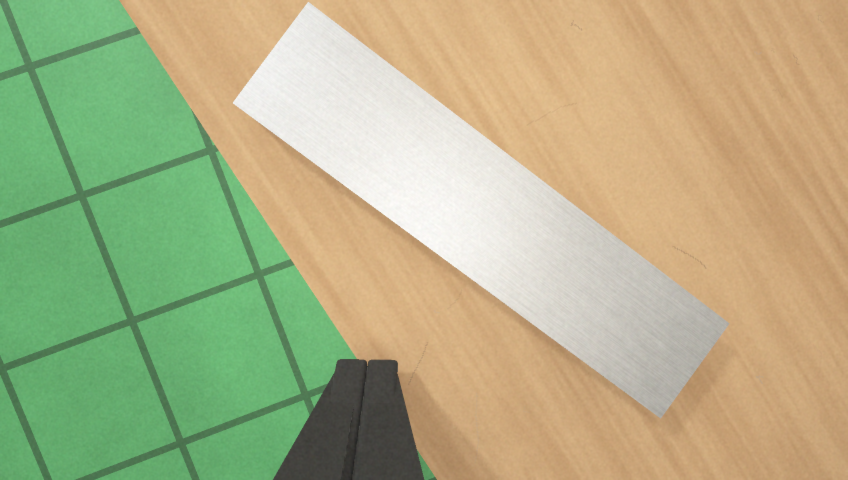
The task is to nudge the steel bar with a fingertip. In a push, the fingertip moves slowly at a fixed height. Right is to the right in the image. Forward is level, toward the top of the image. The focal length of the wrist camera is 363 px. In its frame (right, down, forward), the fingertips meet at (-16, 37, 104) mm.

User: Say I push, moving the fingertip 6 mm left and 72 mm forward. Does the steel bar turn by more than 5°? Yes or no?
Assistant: Yes

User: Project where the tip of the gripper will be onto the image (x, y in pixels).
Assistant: (345, 116)

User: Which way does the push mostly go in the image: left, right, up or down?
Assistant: up

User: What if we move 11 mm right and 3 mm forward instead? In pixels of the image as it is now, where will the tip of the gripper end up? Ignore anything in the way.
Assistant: (407, 358)
